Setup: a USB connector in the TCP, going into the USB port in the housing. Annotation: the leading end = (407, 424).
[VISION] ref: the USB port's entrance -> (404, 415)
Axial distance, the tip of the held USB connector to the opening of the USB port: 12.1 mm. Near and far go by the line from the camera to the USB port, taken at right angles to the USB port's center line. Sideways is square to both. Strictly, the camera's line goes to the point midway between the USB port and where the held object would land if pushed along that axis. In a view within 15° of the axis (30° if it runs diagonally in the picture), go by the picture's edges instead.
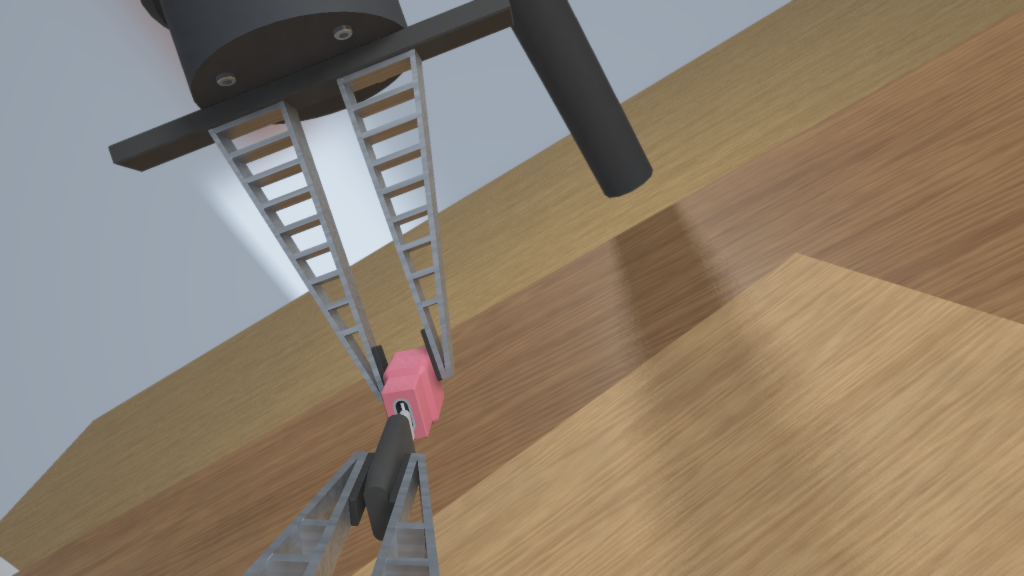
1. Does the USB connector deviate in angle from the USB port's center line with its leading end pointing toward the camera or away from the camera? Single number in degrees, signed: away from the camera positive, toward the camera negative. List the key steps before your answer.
If it were straight, the USB connector would be seen about 33° from end-on
It's seen about 31° from end-on
Its rear end leans 33 - 31 = 2° toward the camera, so its leading end points away from the camera
Answer: +2
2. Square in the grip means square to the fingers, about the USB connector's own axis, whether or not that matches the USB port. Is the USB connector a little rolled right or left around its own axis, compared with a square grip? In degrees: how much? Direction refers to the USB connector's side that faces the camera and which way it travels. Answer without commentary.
Left, 9°
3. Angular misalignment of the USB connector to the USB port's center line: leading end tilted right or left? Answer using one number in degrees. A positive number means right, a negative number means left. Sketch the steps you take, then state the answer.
Leading end at (407, 424)
30 mm back along its center line: (383, 503)
If it were straight, that would be at (379, 505)
The difference has a component of 3.0 px right
At about 5.17 px/mm, that's 3.0 / 5.17 = 0.6 mm
Its rear end leans asin(0.6 / 30) = 1° that way, so its leading end points left
Answer: -1
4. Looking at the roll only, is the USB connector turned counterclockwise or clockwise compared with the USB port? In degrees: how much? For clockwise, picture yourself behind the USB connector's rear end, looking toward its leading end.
Clockwise, 3°
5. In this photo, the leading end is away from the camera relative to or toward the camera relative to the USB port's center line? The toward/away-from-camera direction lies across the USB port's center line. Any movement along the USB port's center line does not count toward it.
Toward
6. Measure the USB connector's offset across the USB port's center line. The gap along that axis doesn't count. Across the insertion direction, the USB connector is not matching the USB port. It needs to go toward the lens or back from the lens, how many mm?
Back from the lens, 5.4 mm.
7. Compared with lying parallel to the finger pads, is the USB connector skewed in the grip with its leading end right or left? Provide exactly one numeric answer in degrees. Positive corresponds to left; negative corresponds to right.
+2
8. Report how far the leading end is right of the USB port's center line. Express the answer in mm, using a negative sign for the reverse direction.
+1.4
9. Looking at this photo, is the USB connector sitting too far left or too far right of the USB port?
It's sitting too far right.
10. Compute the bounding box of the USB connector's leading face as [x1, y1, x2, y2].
[399, 409, 414, 439]
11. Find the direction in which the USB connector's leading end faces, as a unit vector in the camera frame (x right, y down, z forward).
[-0.01, -0.30, 0.96]
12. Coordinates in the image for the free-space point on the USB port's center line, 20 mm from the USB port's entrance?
(388, 460)
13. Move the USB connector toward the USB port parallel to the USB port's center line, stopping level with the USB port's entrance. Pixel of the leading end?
(415, 400)
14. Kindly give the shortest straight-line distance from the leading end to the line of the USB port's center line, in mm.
5.6 mm
